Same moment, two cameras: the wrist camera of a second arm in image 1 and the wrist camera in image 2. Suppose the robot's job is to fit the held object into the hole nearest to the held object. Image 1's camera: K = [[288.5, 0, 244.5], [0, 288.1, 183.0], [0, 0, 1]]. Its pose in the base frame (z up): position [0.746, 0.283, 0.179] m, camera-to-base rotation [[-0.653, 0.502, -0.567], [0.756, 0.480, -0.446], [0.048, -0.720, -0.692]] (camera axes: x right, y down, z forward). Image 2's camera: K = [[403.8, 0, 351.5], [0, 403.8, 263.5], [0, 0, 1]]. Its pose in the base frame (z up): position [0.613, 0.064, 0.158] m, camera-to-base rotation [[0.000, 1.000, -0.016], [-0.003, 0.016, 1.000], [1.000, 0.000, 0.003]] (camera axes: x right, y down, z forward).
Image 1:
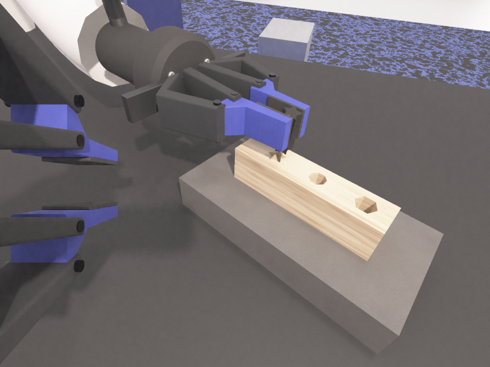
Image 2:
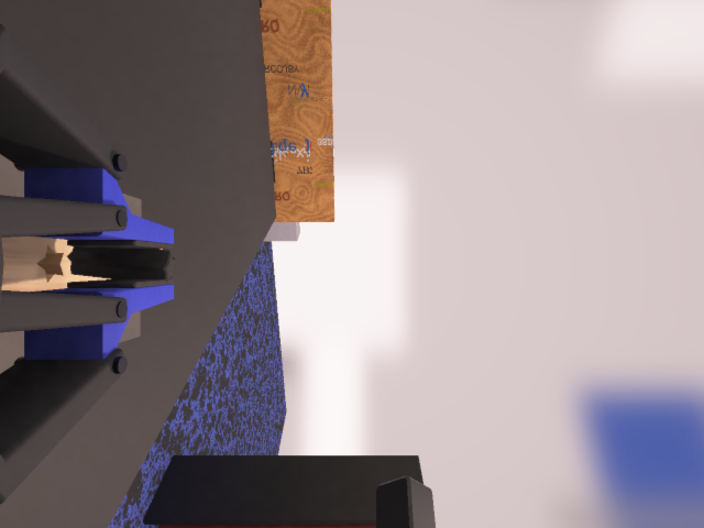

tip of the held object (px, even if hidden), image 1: (282, 148)
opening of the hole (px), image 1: (276, 156)
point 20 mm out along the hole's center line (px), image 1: (280, 131)
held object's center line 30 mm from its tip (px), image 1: (291, 113)
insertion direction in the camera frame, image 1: [-0.05, 0.72, 0.69]
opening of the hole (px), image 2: (52, 263)
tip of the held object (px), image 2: (75, 256)
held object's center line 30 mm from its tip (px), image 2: (165, 267)
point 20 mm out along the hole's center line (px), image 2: (110, 263)
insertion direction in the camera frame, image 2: [-1.00, 0.00, 0.00]
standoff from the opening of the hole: 6 mm
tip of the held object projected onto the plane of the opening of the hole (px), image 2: (56, 256)
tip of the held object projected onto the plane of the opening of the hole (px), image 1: (281, 155)
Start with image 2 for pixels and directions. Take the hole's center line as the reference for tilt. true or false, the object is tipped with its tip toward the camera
true
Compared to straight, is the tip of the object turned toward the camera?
Yes
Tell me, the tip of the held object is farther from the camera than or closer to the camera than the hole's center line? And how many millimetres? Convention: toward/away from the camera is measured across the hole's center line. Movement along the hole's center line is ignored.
farther, 2 mm
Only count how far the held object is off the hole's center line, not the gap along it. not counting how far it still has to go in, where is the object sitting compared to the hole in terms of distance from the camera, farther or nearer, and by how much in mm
farther, 2 mm
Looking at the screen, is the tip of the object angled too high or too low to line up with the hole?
Too high
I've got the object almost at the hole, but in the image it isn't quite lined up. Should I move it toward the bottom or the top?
bottom
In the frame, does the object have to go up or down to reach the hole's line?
It has to go down in the frame.
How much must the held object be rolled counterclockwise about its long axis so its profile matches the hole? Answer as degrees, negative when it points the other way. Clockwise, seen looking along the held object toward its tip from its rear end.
-0.9
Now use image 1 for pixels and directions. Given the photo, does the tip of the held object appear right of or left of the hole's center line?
right
